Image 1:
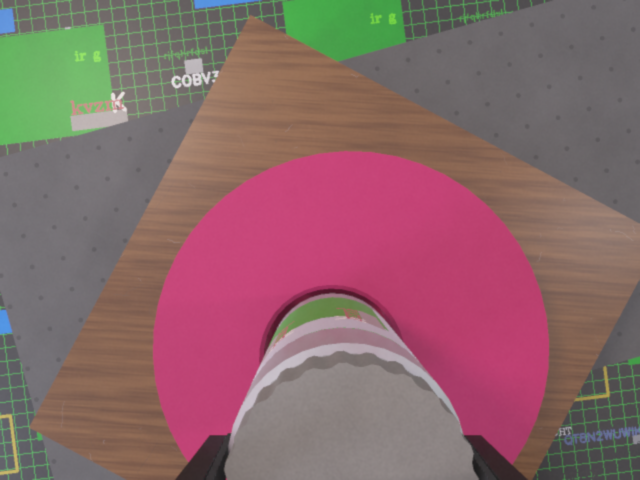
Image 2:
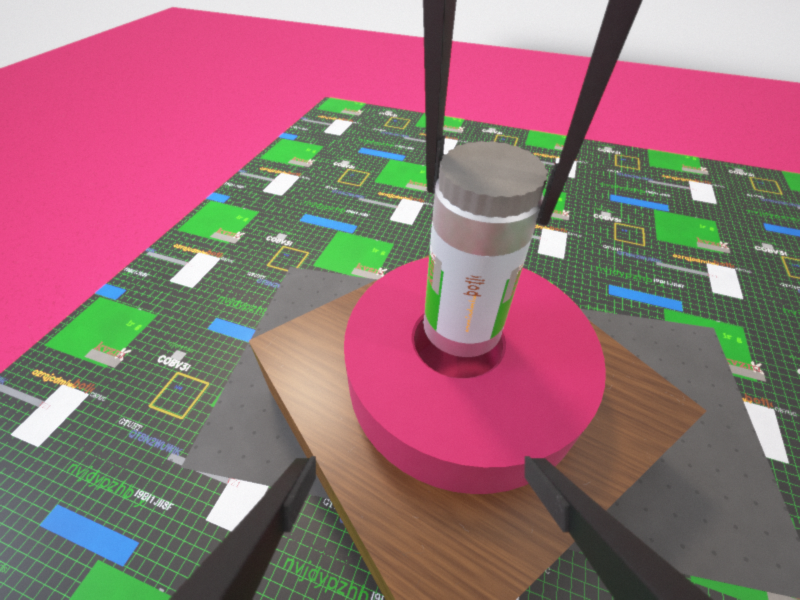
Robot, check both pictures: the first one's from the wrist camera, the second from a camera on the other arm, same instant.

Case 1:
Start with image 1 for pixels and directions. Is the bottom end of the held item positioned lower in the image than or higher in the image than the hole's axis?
Higher
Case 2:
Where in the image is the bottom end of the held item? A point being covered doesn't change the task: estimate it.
[333, 354]
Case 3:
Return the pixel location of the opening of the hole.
[332, 357]
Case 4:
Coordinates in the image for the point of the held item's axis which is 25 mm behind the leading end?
[334, 367]
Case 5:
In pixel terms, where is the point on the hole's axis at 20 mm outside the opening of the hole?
[333, 368]
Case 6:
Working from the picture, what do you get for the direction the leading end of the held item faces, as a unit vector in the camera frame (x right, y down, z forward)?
[0.00, 0.00, 1.00]
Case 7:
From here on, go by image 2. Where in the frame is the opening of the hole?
[458, 338]
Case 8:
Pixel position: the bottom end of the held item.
[462, 326]
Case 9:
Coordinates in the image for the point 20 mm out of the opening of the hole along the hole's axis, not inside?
[461, 321]
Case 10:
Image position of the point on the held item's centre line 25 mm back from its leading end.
[466, 304]
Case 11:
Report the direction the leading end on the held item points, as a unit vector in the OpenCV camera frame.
[-0.01, 0.68, 0.74]
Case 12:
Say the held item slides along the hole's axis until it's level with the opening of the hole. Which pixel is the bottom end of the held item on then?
[460, 334]
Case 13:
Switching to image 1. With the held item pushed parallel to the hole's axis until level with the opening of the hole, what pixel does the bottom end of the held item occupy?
[332, 350]
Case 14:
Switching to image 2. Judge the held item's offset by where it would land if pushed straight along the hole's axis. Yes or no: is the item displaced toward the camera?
No
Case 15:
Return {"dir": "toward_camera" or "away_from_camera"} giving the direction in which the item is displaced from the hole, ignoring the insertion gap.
{"dir": "away_from_camera"}
